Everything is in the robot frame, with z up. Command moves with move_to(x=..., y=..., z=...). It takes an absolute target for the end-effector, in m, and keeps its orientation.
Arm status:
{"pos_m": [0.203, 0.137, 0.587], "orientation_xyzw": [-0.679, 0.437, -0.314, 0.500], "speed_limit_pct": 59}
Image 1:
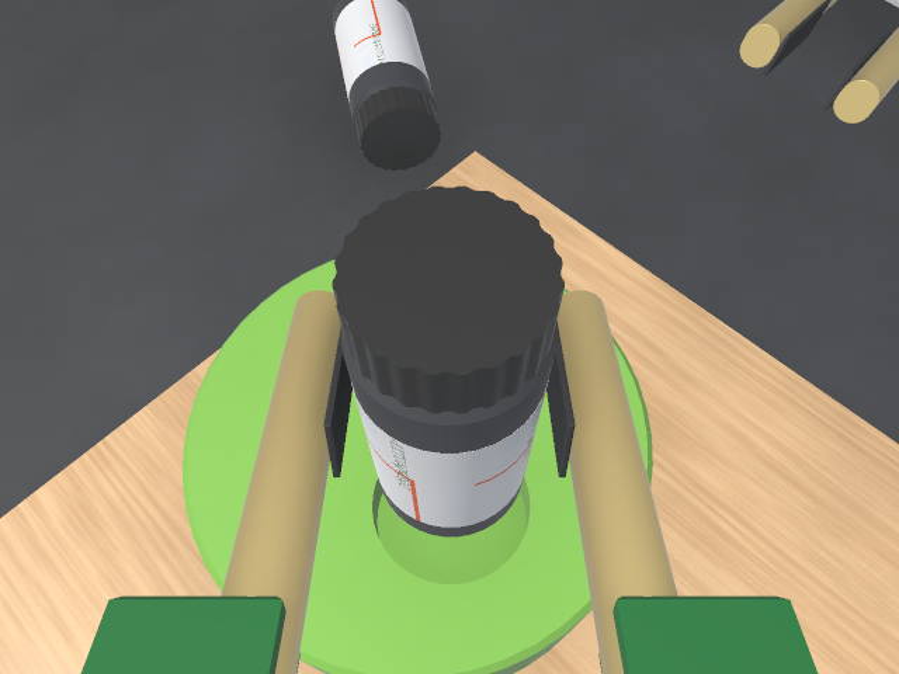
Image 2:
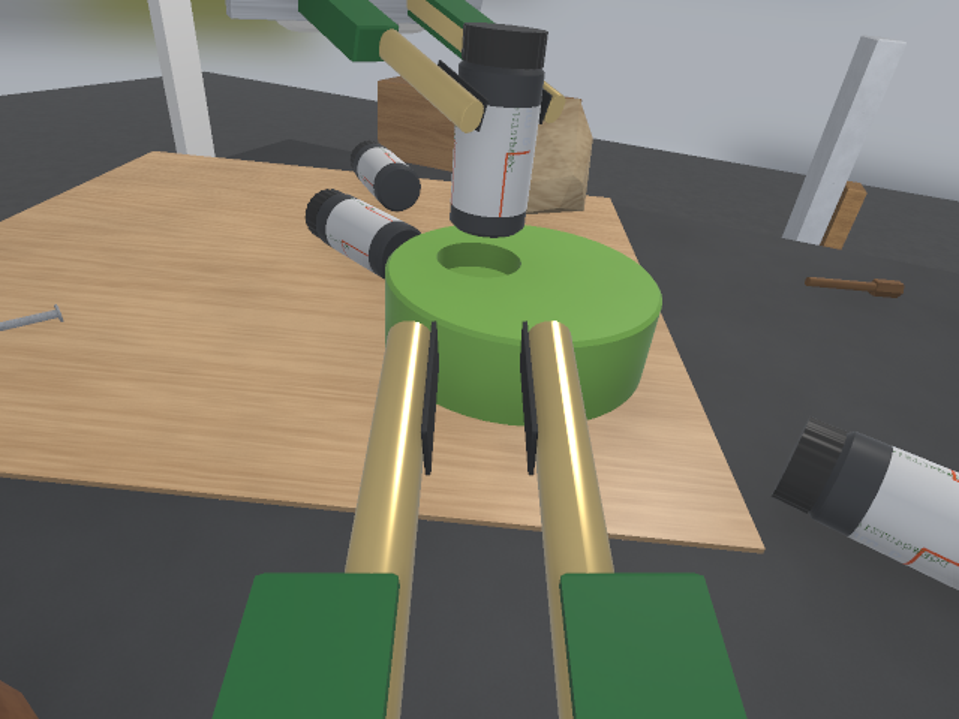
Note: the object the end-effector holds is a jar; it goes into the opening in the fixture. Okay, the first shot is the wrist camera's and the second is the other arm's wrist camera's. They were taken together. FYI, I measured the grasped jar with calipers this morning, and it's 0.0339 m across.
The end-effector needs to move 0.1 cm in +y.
move_to(x=0.203, y=0.138, z=0.587)

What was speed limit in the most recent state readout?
59%
